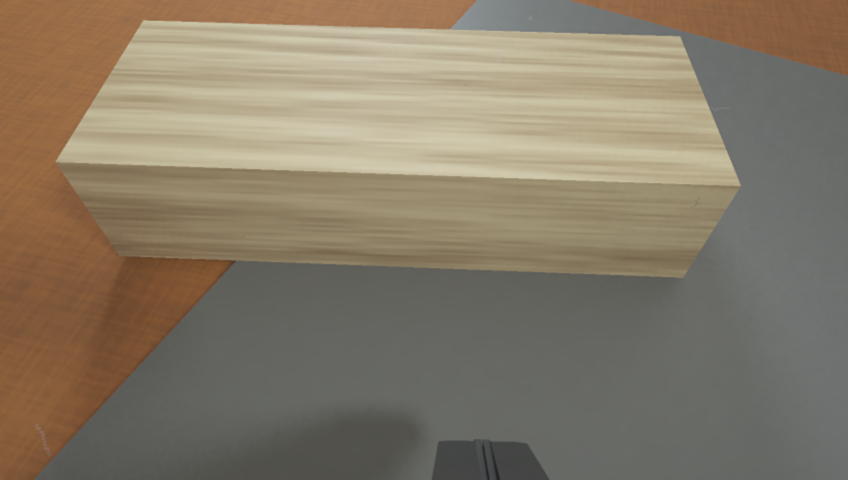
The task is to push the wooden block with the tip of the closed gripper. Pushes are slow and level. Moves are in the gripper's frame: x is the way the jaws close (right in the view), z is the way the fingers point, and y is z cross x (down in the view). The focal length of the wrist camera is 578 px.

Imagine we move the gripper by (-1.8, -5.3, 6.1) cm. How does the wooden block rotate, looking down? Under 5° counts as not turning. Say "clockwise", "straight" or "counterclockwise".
straight
